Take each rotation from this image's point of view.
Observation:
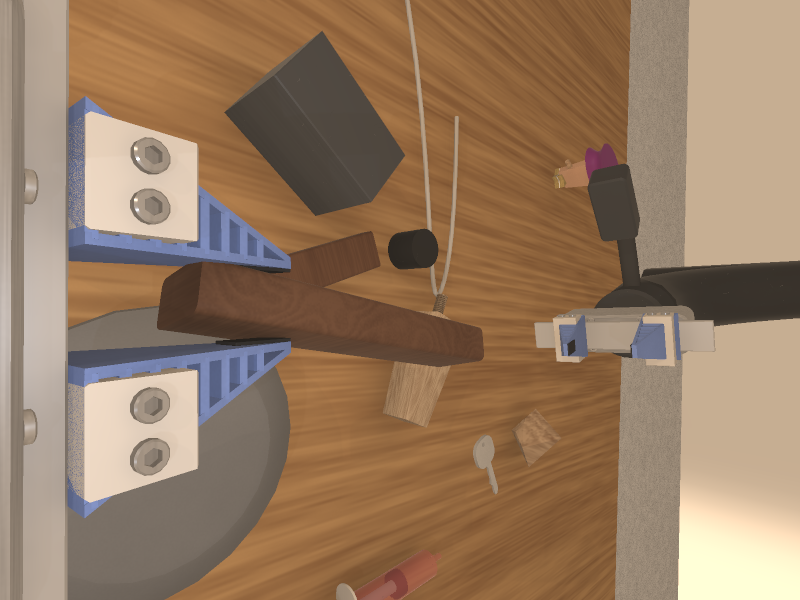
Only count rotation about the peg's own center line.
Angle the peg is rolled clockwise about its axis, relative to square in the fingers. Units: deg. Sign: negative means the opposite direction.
-12
